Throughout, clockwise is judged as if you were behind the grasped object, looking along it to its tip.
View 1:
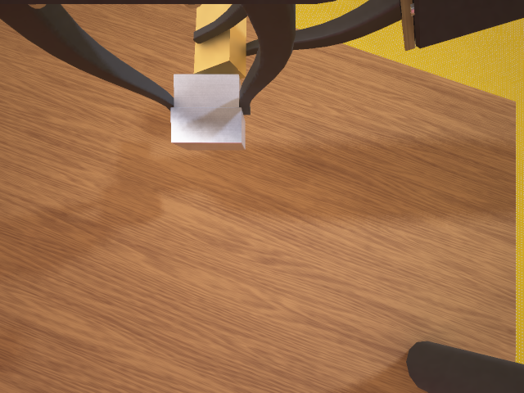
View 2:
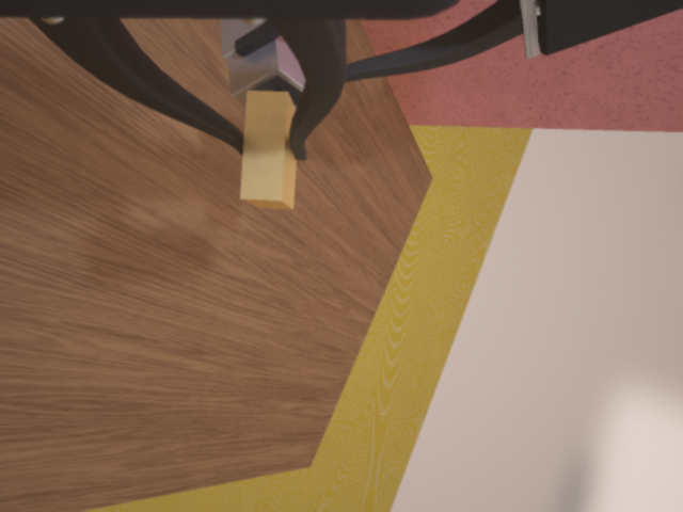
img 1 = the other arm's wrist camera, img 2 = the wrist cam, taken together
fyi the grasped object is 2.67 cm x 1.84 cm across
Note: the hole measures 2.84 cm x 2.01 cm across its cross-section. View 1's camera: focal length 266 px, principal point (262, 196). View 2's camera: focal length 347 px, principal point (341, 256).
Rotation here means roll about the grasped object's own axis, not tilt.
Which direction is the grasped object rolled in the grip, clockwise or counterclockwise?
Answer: counterclockwise
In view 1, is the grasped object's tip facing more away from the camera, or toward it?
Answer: toward
